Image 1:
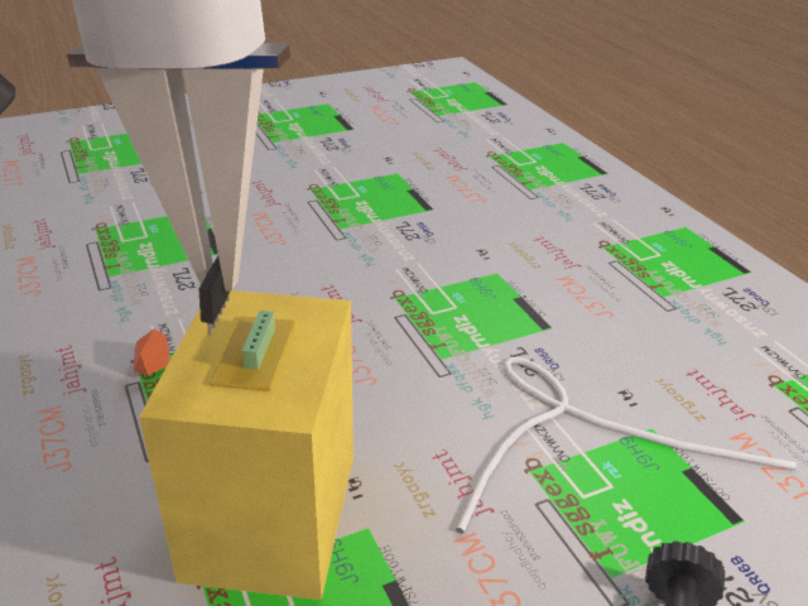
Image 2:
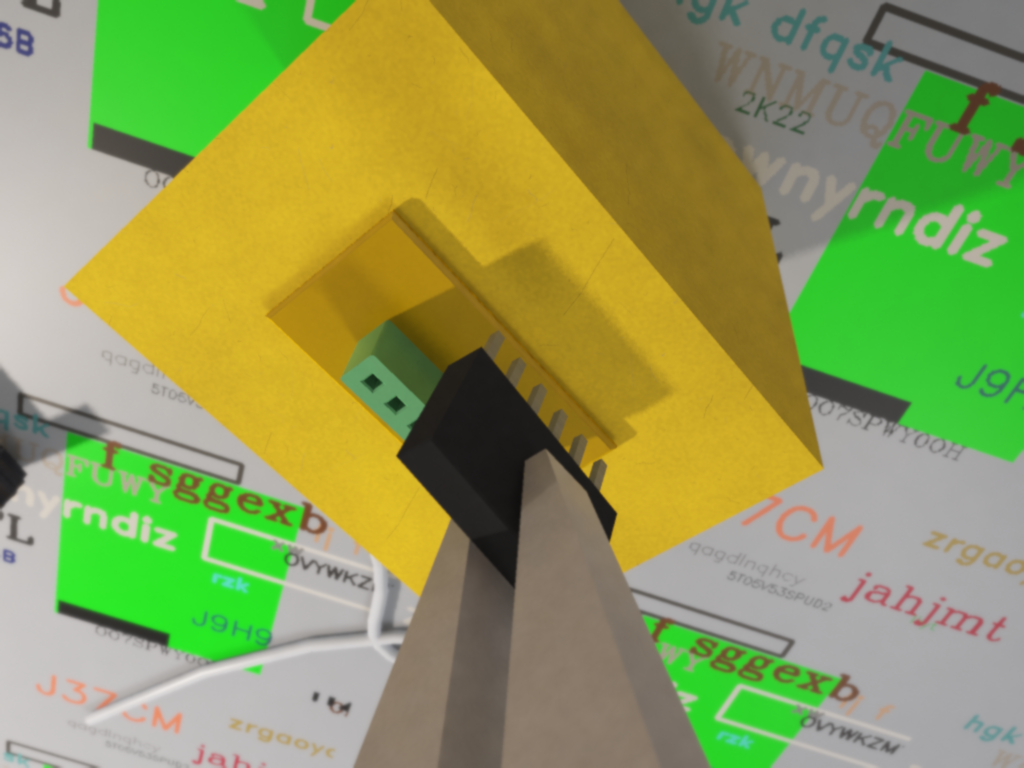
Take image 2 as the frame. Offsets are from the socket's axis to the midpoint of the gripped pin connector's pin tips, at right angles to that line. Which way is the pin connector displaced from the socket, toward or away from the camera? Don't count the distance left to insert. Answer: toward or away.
toward

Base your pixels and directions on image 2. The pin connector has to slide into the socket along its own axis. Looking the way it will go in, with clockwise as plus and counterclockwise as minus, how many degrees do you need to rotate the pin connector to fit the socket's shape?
-3°

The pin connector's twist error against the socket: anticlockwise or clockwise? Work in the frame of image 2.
The twist error is clockwise.

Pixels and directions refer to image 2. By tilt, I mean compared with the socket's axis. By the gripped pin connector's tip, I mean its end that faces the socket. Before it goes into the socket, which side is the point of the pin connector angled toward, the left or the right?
It's angled toward the right.

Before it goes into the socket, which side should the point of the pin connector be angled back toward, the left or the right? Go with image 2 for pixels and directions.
It should be angled back toward the left.

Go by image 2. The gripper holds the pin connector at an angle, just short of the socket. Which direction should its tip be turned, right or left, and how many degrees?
Left, 8 degrees

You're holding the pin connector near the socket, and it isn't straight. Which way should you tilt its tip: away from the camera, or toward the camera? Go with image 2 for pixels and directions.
away

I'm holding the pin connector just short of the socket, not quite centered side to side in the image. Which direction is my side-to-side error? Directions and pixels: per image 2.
Rightward.

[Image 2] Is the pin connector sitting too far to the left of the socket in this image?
No
